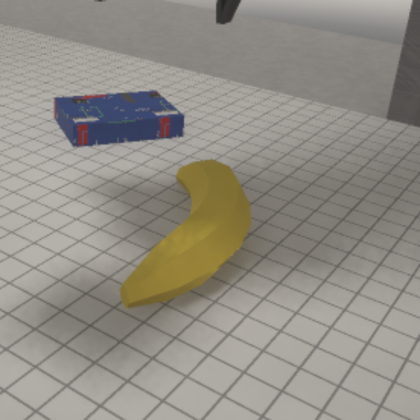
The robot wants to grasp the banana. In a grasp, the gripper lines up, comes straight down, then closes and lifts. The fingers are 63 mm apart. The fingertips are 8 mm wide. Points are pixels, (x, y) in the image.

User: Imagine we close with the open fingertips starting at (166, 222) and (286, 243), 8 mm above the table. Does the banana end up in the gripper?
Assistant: Yes
